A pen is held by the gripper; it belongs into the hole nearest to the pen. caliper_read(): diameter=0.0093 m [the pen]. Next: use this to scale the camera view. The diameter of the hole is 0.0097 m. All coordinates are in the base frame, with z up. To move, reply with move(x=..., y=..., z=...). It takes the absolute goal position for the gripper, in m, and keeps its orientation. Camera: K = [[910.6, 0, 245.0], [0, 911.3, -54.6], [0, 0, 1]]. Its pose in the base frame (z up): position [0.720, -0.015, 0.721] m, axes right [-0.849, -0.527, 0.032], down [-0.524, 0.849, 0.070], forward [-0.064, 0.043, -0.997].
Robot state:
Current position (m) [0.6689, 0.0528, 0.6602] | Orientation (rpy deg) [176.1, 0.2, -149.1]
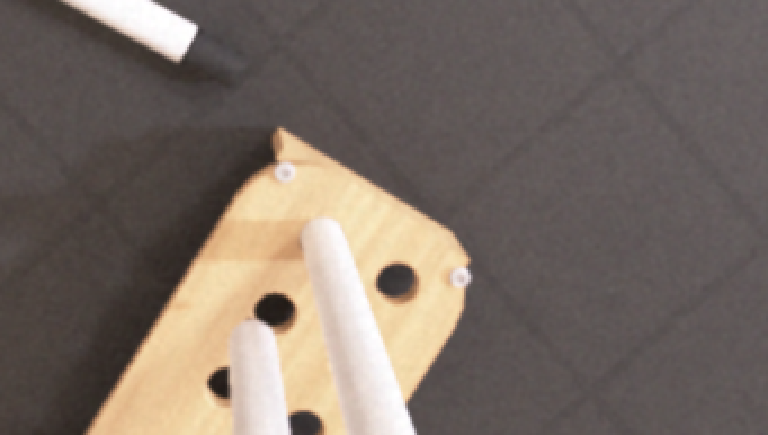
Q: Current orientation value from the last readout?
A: [176.1, 0.2, -149.1]
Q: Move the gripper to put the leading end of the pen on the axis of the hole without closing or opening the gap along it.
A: move(x=0.6628, y=0.0516, z=0.6602)
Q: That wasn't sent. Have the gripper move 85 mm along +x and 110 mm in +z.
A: move(x=0.7539, y=0.0528, z=0.7702)
